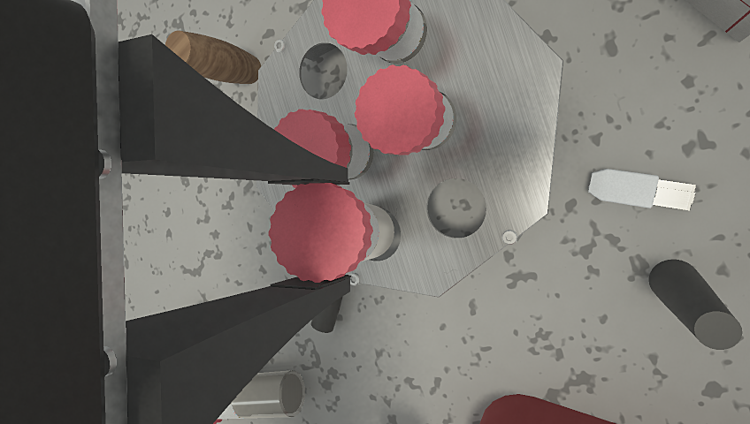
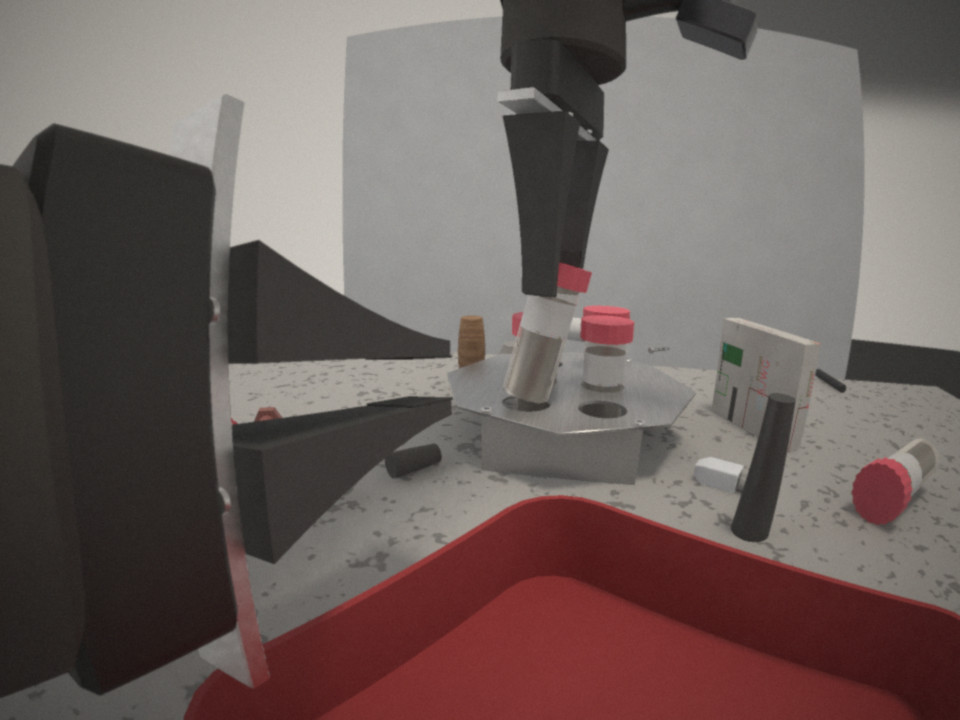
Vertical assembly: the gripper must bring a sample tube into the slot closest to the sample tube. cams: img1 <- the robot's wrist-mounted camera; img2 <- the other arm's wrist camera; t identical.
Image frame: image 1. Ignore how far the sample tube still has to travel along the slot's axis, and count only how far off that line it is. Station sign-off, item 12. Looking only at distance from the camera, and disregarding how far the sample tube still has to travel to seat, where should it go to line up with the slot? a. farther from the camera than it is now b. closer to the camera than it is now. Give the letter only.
b

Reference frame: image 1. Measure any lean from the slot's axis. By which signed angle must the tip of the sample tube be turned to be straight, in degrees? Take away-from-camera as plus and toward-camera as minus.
-13°

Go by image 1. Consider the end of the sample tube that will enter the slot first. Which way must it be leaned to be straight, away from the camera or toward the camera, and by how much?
Toward the camera, 13°

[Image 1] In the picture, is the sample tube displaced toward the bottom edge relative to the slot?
No

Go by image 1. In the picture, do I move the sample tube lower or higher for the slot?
Move it lower in the picture.

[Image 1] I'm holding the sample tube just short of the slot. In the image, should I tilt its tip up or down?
Up

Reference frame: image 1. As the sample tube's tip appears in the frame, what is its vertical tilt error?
Tip tilted down

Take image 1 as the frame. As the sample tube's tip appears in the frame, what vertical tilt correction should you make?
Tip tilted up
